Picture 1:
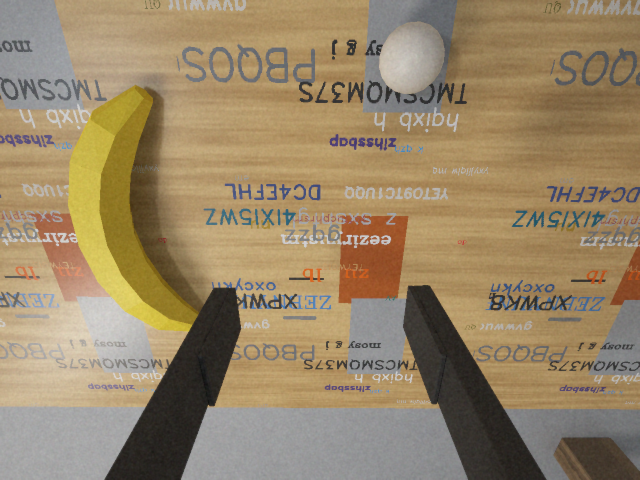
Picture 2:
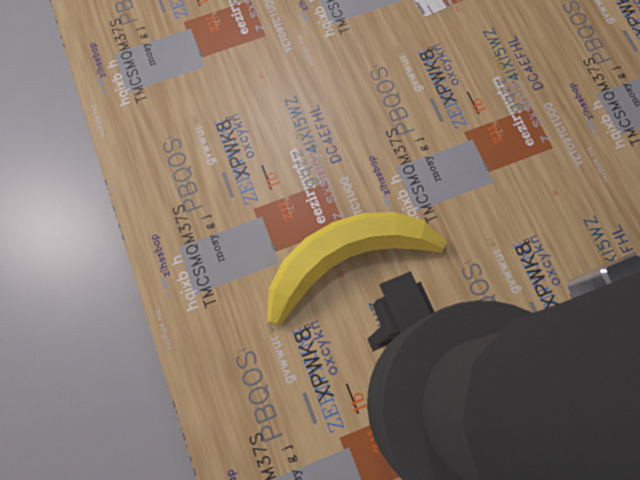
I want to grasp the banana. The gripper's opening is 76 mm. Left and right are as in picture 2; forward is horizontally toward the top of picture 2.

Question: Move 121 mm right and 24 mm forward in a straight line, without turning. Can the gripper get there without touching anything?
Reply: Yes.
